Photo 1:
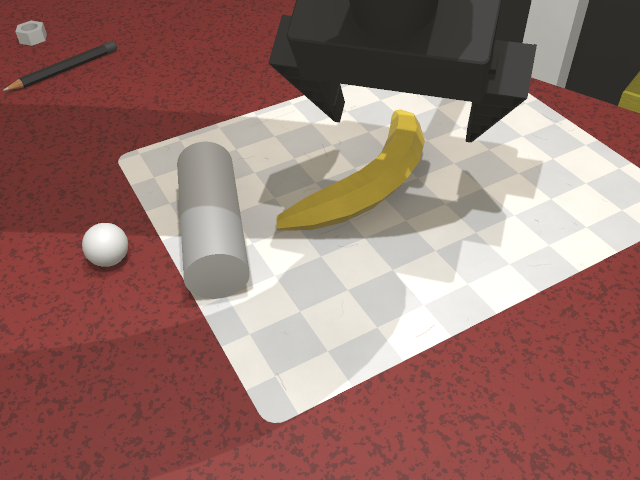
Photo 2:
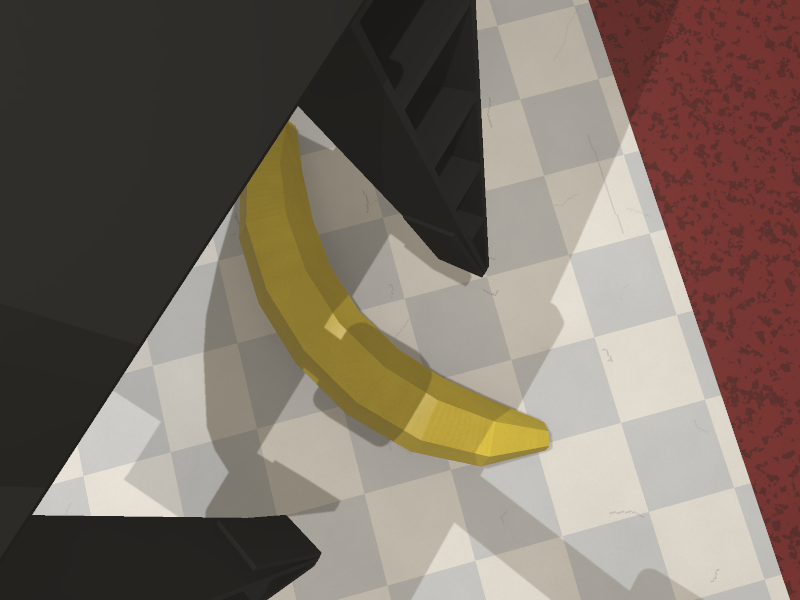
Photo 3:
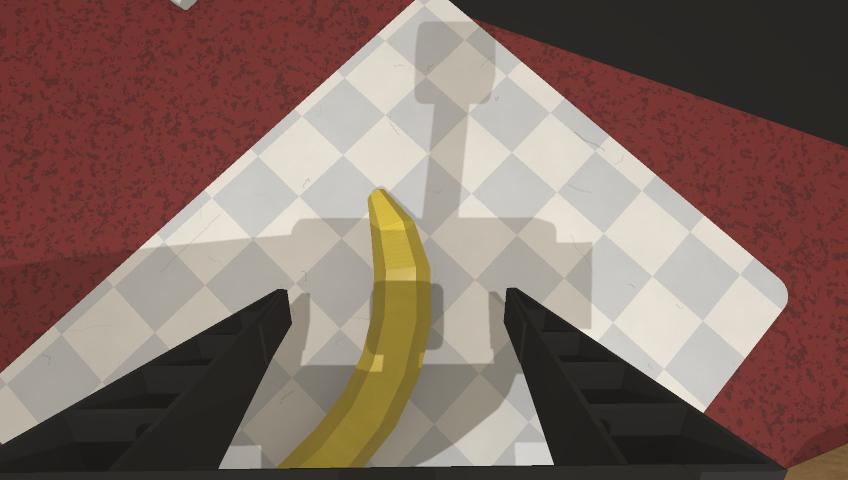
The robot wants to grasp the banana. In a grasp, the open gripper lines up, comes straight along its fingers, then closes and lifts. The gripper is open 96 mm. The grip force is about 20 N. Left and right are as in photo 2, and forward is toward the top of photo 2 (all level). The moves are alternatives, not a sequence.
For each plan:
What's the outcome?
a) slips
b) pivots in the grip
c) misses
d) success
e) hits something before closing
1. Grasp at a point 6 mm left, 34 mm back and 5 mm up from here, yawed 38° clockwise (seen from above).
c
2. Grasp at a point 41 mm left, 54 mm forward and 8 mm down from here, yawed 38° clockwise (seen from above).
c
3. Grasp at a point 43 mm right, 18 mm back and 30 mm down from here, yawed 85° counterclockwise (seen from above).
e
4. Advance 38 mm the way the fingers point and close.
d
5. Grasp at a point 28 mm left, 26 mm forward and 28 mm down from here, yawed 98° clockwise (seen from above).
e
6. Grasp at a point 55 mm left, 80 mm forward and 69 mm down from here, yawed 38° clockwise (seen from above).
e
